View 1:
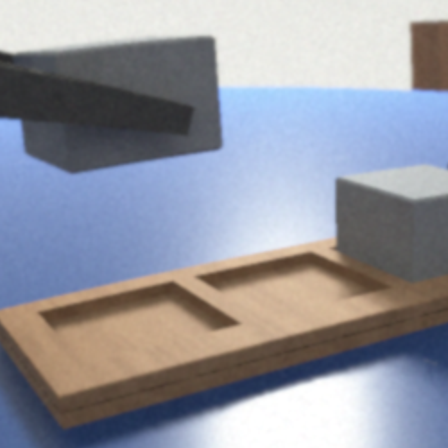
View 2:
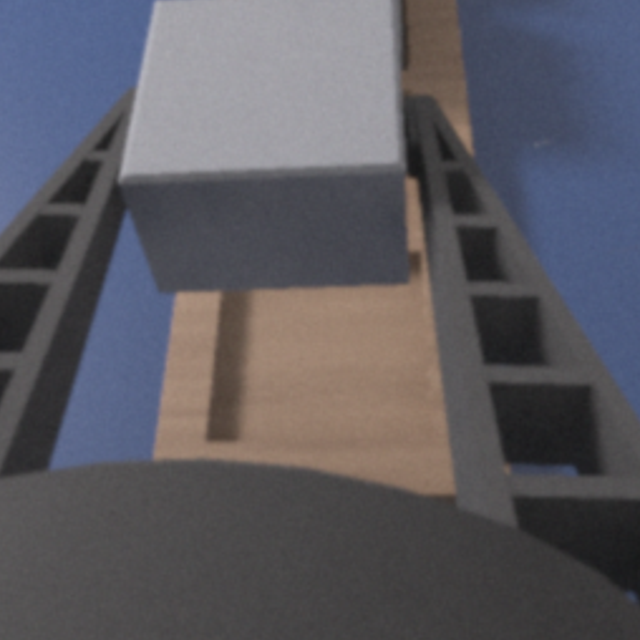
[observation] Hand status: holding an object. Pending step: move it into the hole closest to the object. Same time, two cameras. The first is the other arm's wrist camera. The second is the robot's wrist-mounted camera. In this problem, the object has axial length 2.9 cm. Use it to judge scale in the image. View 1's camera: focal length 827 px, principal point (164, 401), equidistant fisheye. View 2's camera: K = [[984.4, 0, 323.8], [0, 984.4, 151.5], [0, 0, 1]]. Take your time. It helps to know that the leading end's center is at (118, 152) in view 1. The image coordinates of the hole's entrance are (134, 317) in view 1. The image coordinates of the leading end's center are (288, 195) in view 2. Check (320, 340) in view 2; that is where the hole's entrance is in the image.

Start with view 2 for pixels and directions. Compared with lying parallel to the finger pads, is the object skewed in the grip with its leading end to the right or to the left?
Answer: right
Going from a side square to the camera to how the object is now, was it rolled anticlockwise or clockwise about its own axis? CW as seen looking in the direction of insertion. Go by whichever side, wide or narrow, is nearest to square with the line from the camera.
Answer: clockwise
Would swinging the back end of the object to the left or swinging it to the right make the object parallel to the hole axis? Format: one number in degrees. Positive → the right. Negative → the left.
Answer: 0.0
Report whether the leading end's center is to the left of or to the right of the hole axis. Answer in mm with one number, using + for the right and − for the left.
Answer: -1.3
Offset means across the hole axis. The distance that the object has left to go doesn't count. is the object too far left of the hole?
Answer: yes
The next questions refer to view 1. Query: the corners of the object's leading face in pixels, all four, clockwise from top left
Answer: (29, 155), (156, 134), (218, 150), (71, 174)
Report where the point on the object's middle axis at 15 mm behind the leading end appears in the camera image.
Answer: (113, 96)
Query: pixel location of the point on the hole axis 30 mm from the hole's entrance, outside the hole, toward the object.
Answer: (123, 213)
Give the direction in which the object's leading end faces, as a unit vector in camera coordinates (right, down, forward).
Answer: [0.08, 0.89, 0.45]
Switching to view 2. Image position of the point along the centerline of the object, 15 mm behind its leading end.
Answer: (278, 137)
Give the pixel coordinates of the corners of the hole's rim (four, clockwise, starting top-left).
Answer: (224, 257), (421, 250), (433, 437), (204, 442)
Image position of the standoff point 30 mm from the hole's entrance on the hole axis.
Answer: (306, 255)
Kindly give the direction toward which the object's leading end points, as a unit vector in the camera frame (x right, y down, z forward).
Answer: [0.08, 0.67, 0.74]
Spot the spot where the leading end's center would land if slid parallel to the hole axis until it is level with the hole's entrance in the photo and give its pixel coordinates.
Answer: (313, 336)
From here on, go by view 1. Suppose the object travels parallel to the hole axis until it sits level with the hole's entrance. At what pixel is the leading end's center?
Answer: (135, 315)
